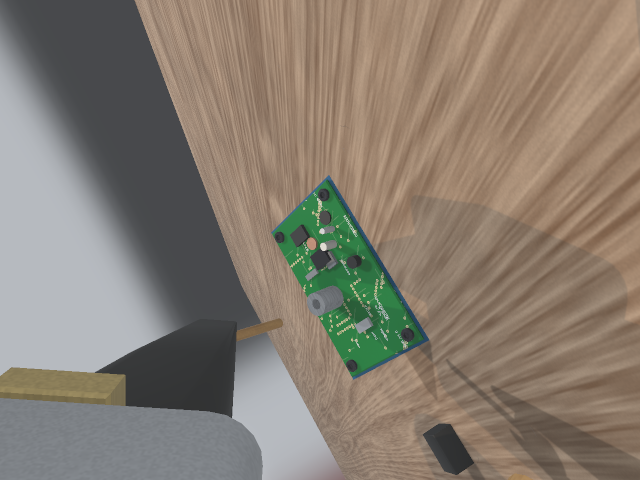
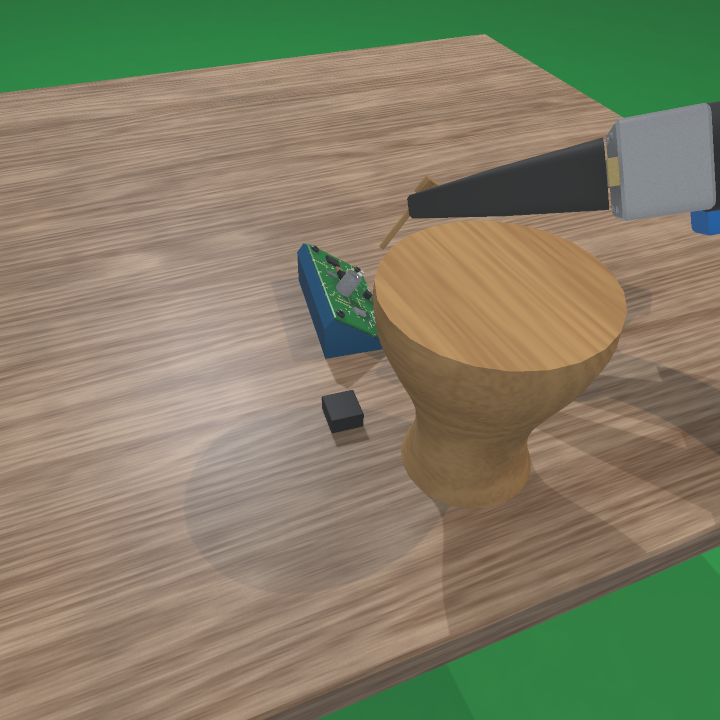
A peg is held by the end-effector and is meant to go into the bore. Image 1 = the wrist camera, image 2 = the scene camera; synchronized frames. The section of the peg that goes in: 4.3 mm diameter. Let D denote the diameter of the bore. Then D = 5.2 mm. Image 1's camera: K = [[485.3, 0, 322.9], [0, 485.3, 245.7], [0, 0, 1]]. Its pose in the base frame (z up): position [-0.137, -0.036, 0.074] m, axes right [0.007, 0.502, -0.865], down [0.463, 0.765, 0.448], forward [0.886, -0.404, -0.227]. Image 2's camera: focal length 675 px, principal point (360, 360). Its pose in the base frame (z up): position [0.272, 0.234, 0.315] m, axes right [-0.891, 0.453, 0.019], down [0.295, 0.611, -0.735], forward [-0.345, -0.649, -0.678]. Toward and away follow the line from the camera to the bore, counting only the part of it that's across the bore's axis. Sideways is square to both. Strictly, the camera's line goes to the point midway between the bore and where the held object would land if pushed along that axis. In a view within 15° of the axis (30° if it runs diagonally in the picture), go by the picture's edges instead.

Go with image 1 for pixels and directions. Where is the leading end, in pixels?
(279, 322)
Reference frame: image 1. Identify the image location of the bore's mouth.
(315, 304)
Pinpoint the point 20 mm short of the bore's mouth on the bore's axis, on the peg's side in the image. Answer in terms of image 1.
(288, 316)
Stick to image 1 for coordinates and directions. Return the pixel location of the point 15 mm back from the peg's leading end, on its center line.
(254, 330)
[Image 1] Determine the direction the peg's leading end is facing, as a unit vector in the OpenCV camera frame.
[0.65, -0.10, 0.75]
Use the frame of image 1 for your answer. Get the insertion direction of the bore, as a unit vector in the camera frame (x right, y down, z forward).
[0.64, -0.18, 0.75]
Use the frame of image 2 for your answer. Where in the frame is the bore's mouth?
(354, 275)
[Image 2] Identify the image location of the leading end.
(381, 247)
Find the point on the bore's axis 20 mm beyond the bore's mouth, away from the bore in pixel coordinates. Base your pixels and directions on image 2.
(371, 254)
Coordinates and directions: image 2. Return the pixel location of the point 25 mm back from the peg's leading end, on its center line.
(403, 218)
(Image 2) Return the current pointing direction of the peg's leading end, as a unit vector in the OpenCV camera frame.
[-0.60, 0.72, 0.35]
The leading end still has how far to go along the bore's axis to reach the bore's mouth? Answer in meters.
0.0281 m
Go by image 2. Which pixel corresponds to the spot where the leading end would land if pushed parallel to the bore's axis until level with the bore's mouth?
(357, 277)
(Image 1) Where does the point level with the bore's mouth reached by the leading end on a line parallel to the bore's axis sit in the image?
(319, 305)
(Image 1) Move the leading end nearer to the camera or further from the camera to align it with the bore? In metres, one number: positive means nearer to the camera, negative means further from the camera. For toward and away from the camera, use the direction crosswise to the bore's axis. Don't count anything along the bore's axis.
-0.0020
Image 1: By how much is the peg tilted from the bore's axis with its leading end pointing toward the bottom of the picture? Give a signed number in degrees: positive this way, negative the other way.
5
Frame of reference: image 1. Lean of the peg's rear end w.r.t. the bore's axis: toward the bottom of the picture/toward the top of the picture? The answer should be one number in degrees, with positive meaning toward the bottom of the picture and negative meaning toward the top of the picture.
-5
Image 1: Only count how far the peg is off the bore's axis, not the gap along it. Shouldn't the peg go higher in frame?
Yes
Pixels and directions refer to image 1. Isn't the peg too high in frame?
No
